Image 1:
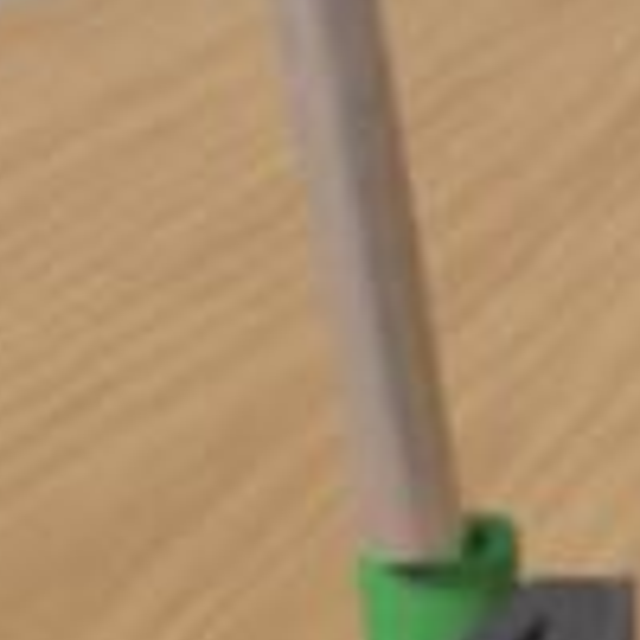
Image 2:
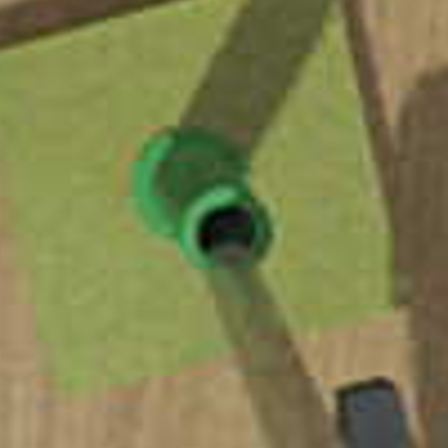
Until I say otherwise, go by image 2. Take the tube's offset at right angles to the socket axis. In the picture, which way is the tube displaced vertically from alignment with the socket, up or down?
Down
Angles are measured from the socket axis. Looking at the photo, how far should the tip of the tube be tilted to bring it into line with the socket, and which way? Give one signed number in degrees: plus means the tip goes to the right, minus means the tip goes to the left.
-3.4°
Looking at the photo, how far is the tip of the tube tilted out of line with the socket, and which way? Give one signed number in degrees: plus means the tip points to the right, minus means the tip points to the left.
3.4°
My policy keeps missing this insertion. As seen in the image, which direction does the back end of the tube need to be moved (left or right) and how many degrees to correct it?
Right, 3.4 degrees
